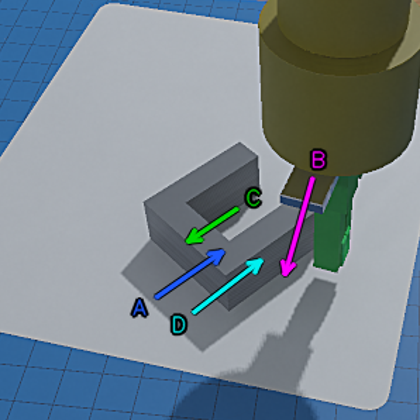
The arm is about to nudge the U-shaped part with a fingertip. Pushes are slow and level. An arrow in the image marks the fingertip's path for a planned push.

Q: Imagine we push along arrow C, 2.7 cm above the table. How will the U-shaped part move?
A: It slides along with almost no turn.
